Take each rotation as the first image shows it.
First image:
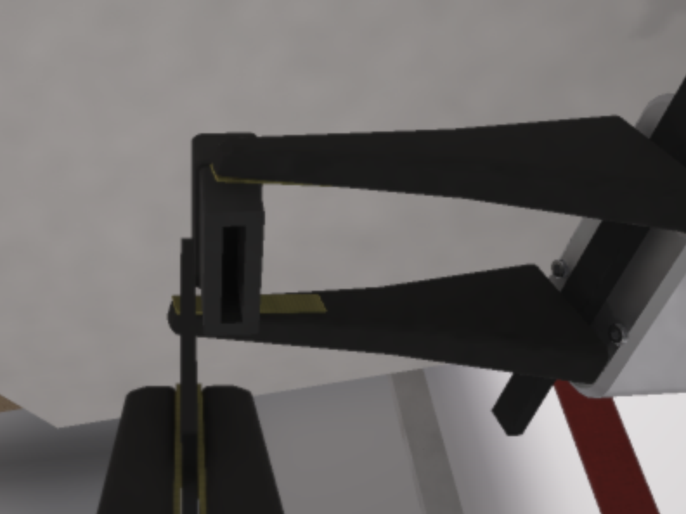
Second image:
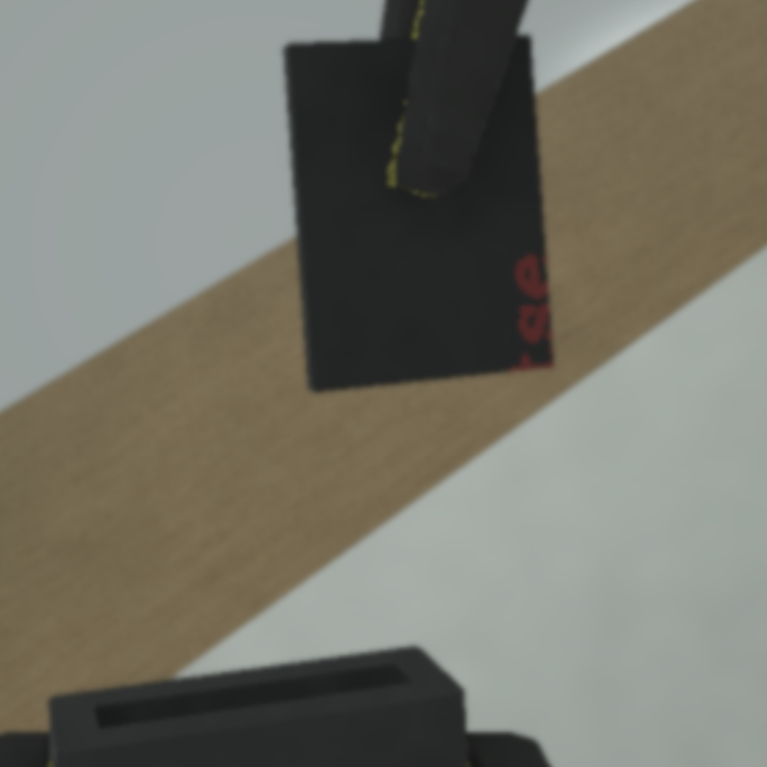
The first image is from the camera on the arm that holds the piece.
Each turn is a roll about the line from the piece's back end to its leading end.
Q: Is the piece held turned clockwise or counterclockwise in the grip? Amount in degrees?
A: 0 degrees
